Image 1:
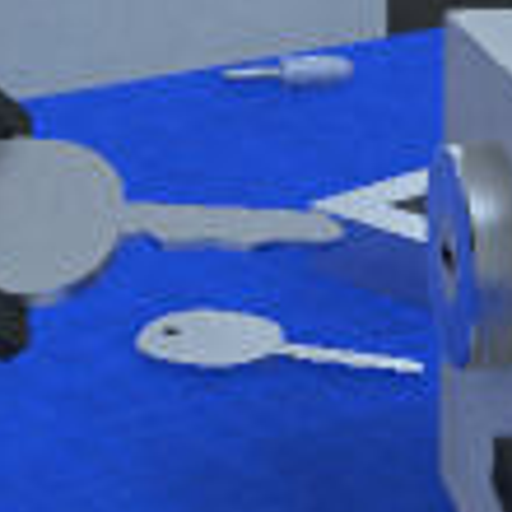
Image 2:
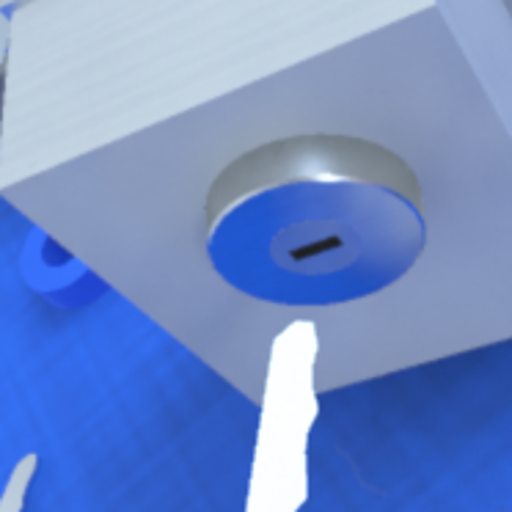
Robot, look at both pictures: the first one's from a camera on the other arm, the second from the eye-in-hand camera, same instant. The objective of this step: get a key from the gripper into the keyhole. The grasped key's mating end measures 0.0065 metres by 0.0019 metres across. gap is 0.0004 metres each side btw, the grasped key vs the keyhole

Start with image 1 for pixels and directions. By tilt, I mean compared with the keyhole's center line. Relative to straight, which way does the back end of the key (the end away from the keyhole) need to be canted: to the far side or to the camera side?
Camera side

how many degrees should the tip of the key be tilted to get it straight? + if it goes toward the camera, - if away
-10°

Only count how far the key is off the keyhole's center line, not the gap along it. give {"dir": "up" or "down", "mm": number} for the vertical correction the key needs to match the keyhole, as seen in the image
{"dir": "down", "mm": 3.1}

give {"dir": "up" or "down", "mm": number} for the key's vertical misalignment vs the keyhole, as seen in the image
{"dir": "up", "mm": 3.1}

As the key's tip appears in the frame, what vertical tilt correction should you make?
Tip tilted up

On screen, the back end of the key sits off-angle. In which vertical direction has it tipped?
Up

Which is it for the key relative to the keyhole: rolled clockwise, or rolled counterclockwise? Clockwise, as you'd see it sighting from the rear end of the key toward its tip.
clockwise

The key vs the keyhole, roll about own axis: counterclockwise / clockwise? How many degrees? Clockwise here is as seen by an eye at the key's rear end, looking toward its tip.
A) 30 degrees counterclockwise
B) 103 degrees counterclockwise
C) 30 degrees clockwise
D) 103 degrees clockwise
C

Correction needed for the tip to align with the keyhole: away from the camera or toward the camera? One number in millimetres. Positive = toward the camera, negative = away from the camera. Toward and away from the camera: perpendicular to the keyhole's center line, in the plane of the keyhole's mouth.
0.1

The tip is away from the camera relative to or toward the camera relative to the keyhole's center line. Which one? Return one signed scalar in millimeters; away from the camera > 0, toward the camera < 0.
0.1
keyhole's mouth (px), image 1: (447, 256)
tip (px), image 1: (342, 236)
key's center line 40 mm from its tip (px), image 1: (40, 220)
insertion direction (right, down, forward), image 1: [1.00, -0.04, 0.02]
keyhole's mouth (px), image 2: (316, 247)
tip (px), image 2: (303, 326)
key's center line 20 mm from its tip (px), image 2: (281, 471)
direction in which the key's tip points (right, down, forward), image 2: [0.15, -0.90, 0.41]
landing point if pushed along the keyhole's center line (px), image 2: (298, 239)
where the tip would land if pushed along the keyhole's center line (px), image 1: (445, 232)

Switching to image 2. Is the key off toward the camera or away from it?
toward

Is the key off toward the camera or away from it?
toward
